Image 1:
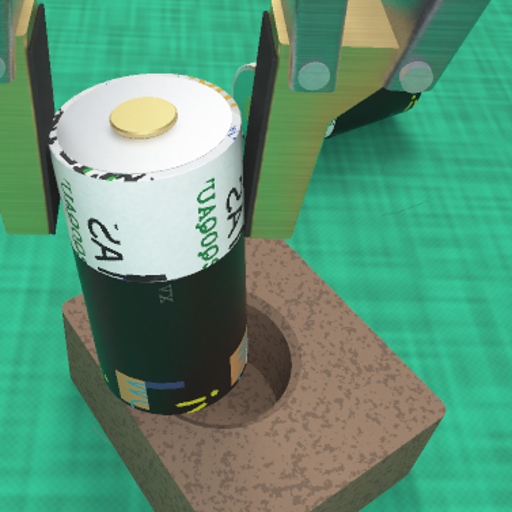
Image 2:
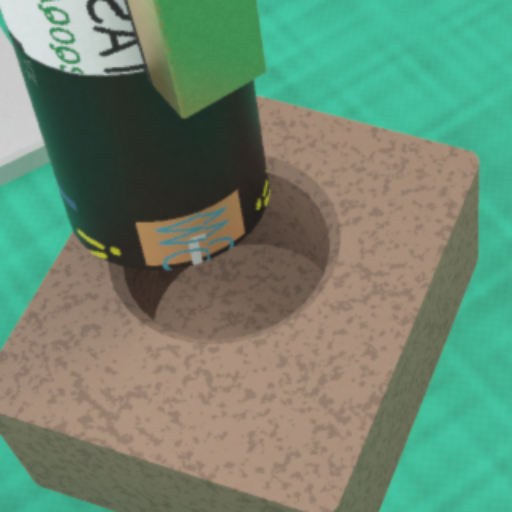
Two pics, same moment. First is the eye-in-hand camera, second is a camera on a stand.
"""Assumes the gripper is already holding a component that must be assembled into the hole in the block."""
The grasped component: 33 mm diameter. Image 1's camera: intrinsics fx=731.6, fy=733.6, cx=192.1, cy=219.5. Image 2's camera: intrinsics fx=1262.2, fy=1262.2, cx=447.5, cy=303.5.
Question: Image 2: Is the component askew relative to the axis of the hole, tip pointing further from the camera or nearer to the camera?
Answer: nearer

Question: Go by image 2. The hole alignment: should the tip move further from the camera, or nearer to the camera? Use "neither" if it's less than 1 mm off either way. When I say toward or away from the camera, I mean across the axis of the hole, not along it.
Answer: nearer

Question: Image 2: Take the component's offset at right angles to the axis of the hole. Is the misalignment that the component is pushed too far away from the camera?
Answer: Yes

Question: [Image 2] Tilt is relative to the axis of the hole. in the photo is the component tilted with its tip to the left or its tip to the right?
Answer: left
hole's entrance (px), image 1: [218, 351]
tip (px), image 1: [173, 353]
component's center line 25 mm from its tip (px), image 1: [163, 272]
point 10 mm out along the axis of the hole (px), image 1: [222, 326]
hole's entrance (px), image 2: [224, 243]
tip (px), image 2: [169, 198]
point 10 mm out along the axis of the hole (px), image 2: [214, 207]
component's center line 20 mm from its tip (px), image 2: [148, 105]
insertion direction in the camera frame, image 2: [0.01, 0.53, 0.85]
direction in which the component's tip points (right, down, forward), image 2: [0.00, 0.66, 0.76]
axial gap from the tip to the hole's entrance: 4 mm
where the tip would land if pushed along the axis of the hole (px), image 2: [174, 213]
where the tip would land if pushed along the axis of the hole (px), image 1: [173, 363]

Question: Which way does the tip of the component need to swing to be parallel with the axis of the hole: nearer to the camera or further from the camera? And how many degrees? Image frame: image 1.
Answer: 6° further
